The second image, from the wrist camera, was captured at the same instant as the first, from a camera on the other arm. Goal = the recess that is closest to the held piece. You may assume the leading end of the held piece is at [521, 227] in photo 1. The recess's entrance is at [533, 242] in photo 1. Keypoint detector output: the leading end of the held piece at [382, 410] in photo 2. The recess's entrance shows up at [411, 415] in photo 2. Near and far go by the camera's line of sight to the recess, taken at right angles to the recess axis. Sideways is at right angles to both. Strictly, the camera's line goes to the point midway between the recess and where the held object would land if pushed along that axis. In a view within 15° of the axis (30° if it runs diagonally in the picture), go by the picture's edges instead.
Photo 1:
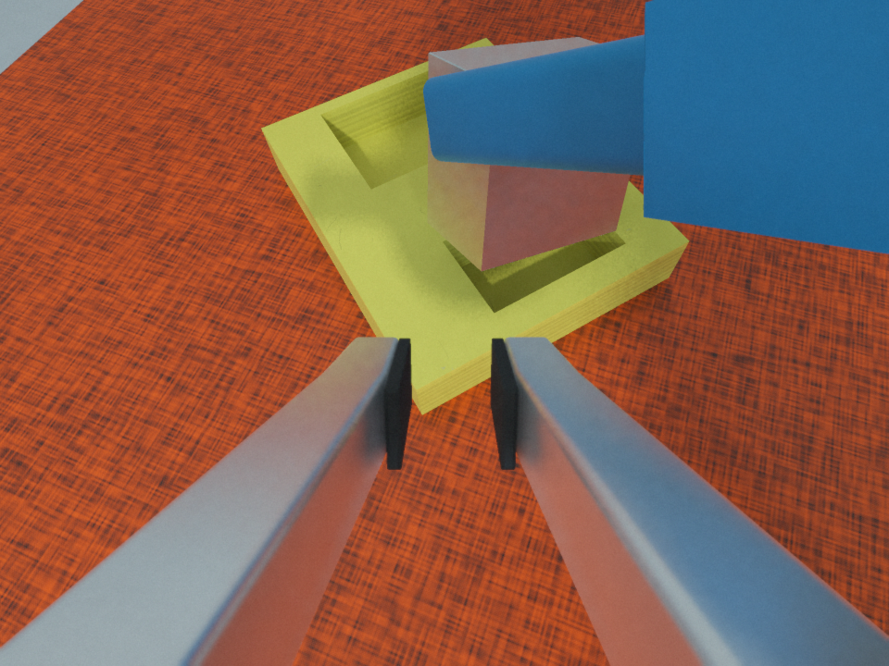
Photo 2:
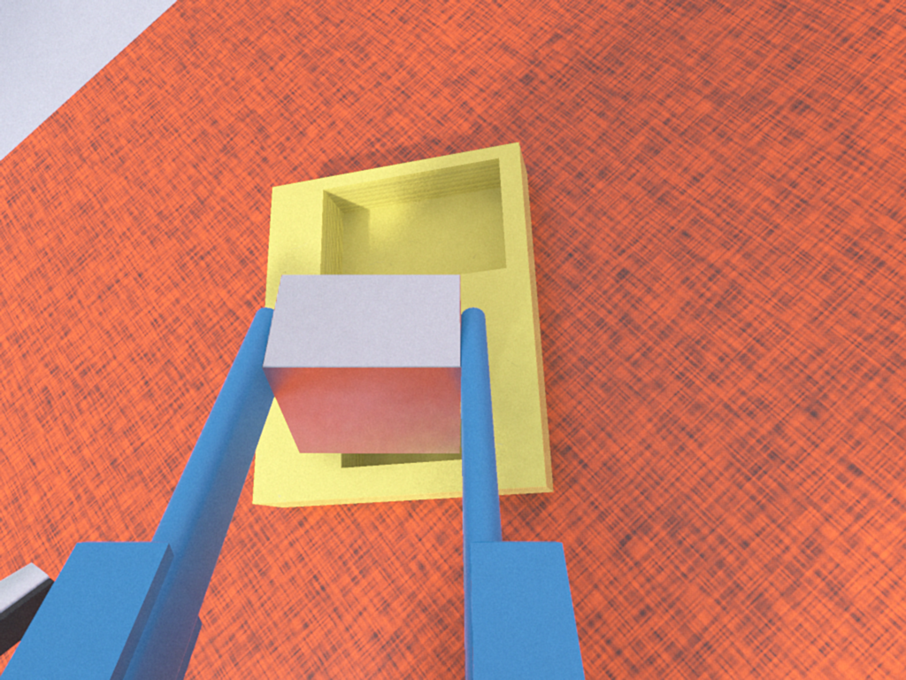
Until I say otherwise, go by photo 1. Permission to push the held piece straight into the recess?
No. Tilt the held piece's back end 22.9 deg toward the camera, pivoting on its leading end. Shift the held piece 5.0 mm right and 4.5 mm away from the camera. Then guide it straight in.
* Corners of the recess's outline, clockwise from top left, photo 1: [442, 241], [568, 180], [626, 243], [494, 313]
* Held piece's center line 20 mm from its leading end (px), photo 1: [528, 173]
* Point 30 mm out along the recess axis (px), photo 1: [542, 186]
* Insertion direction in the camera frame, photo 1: [0.03, 0.47, 0.88]
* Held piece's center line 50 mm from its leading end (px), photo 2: [368, 328]
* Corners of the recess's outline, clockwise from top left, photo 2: [342, 376], [482, 361], [487, 457], [340, 468]
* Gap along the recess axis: 13.6 mm
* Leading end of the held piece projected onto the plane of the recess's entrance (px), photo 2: [395, 417]
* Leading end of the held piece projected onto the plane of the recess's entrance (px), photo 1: [518, 250]
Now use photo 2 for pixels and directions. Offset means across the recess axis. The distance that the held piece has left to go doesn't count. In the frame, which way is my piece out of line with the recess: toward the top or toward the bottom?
bottom
